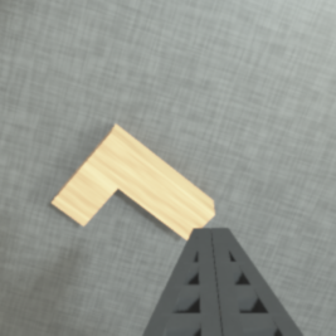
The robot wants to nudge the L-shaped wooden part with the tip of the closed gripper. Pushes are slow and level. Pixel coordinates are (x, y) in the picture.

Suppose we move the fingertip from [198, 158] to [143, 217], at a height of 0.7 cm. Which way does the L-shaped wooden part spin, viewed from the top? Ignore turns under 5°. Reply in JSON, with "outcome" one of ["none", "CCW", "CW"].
{"outcome": "CW"}
